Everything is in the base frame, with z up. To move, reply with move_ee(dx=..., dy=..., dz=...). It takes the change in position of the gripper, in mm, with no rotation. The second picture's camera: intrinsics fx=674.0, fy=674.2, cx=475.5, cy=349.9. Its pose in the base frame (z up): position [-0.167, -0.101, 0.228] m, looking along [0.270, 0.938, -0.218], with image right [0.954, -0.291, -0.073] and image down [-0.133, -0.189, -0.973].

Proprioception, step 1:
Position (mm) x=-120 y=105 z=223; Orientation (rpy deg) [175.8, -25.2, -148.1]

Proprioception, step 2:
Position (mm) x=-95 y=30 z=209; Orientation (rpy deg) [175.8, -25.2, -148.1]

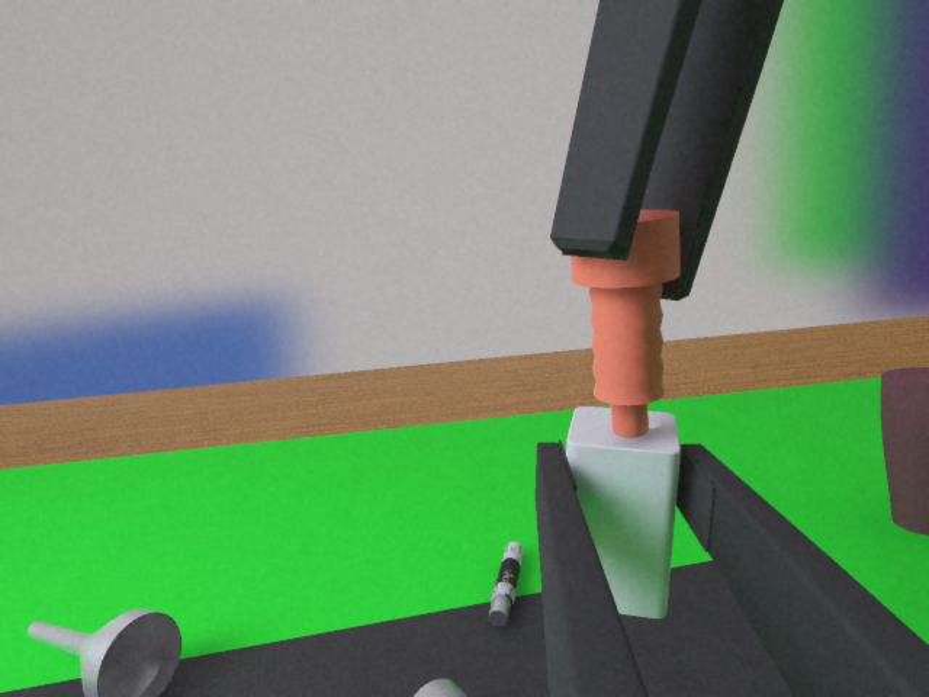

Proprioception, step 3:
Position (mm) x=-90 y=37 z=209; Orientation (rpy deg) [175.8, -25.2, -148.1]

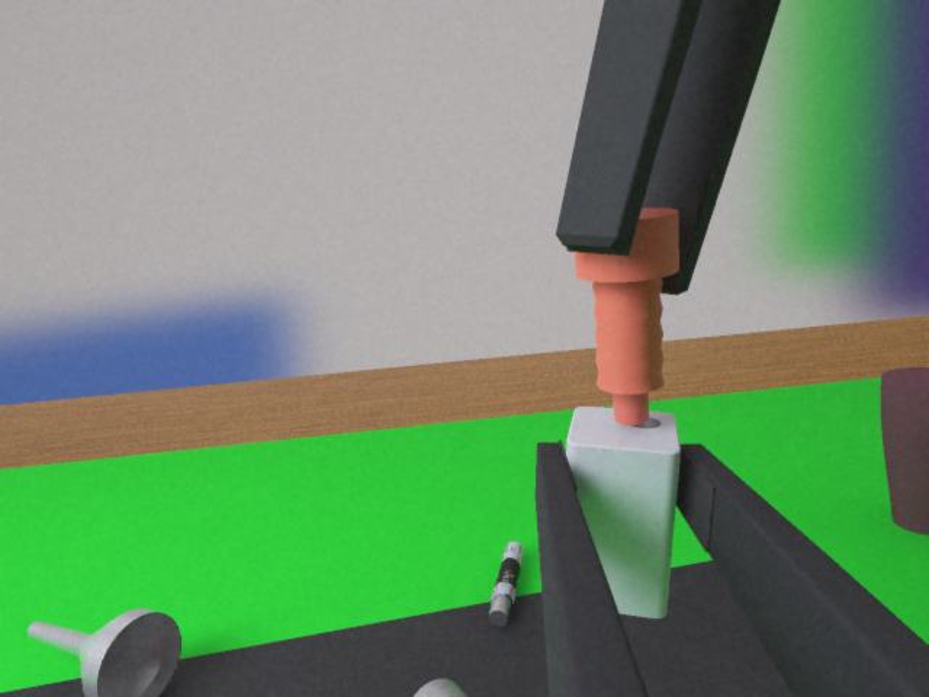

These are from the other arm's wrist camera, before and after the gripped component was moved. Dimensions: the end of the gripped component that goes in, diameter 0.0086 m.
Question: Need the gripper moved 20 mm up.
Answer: move_ee(dx=0, dy=0, dz=20)
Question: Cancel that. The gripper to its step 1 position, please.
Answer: move_ee(dx=-30, dy=68, dz=14)
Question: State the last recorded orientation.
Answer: [175.8, -25.2, -148.1]
